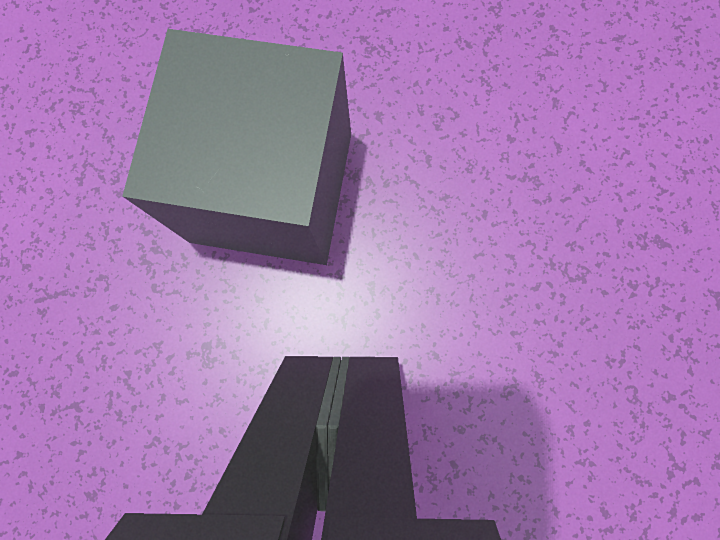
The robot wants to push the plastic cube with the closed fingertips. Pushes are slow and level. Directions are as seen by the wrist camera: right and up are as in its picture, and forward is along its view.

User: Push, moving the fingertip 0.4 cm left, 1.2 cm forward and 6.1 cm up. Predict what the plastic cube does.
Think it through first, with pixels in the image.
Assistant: The push goes from (341, 388) to (331, 181).
In the image, it goes mostly up.
The center of mass is at (256, 160). Projected to the push's height, it's at (265, 176).
The push's line passes right of the center of mass.
Pushing up, right of the center of mass, turns it counterclockwise.
Answer: It slides, and turns counterclockwise by about 30° (seen from above).

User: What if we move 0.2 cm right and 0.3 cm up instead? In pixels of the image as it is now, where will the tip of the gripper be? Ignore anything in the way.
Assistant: (348, 376)
